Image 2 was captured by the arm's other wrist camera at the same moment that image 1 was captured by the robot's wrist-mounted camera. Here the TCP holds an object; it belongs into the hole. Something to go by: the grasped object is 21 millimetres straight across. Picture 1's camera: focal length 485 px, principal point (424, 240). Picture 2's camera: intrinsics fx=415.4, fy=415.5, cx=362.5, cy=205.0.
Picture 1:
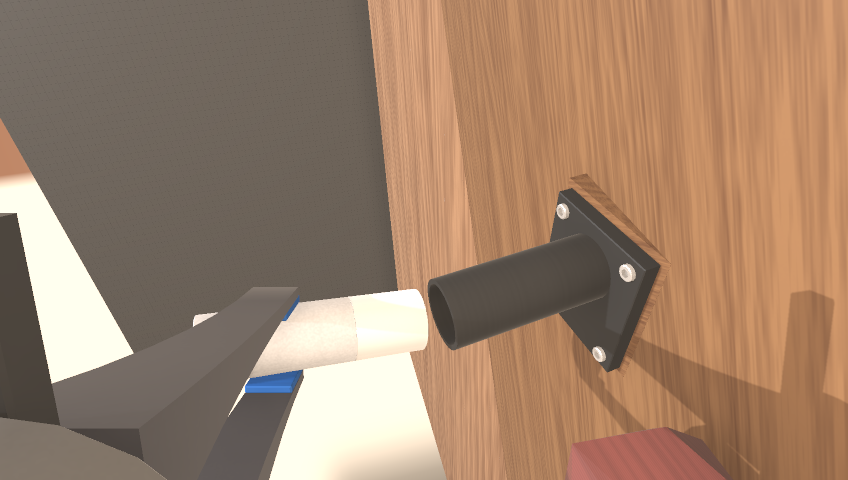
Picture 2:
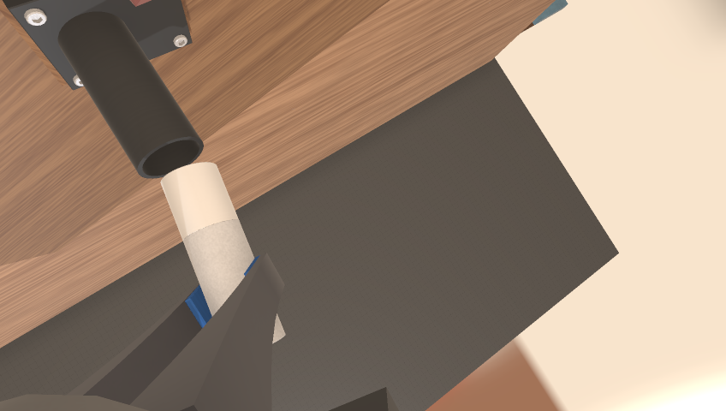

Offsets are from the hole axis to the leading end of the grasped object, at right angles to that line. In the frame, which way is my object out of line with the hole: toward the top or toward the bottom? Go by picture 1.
top
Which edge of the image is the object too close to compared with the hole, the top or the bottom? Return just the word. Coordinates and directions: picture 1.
top
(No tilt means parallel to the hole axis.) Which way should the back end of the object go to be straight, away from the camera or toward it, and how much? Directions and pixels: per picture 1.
Away from the camera, 5 degrees.
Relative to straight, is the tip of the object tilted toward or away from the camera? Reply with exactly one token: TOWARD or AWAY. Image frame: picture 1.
AWAY
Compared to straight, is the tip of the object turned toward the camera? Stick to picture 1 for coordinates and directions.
No
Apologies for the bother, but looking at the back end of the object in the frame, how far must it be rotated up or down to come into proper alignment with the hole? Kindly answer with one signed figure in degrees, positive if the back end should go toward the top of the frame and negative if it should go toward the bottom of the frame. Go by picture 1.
-10°
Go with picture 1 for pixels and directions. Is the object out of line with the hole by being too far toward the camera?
No
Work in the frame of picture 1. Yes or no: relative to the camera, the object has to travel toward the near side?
Yes
